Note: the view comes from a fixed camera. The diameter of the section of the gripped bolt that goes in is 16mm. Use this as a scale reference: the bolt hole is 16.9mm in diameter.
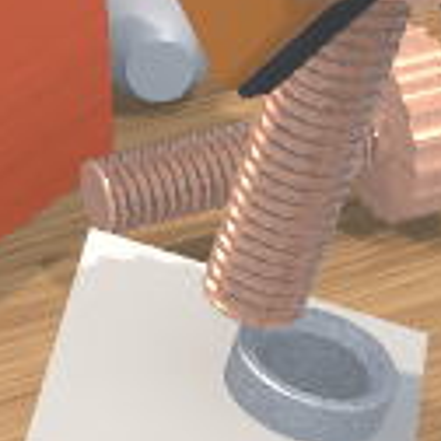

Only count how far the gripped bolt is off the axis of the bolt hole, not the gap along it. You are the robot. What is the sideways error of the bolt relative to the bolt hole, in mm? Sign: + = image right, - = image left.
-11.9 mm

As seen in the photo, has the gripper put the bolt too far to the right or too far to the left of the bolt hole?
It has put it too far to the left.
